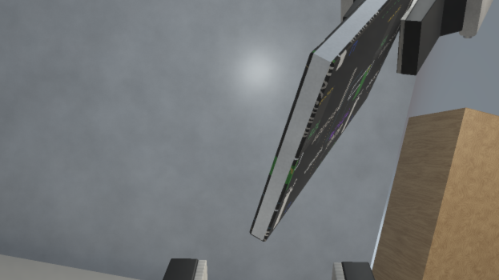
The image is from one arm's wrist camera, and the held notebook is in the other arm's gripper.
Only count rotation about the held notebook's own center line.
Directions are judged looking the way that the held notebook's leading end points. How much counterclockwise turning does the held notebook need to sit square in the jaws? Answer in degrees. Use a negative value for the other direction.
-21

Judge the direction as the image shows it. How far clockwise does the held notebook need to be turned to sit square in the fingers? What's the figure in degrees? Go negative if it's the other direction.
-21

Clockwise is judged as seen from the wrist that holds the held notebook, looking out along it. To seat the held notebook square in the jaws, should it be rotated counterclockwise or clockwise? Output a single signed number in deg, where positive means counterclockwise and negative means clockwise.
-21

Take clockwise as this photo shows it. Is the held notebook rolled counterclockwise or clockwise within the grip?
clockwise
